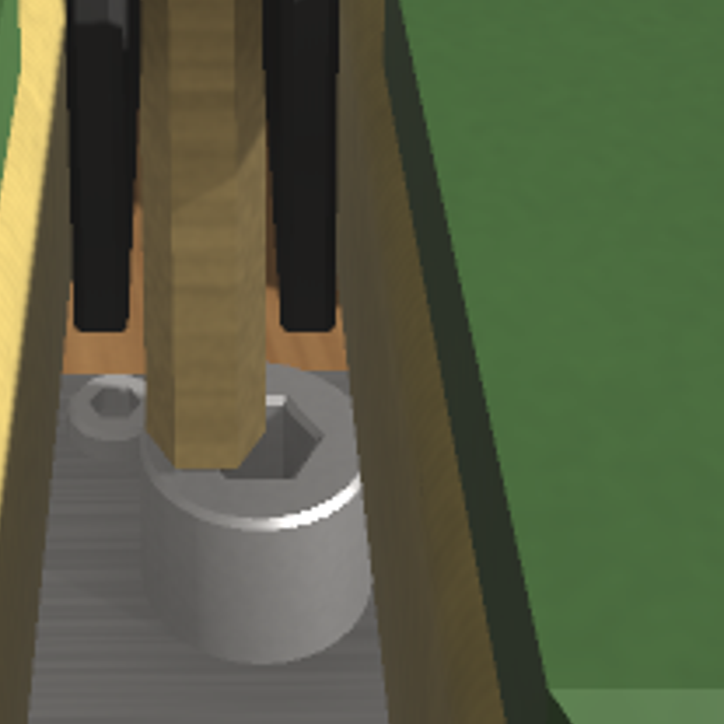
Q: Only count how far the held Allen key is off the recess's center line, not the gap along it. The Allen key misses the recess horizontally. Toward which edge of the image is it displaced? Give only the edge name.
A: left
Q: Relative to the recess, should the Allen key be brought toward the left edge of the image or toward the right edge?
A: It should be brought toward the right edge.
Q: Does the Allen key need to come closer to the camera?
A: No.
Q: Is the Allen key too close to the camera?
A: Yes.
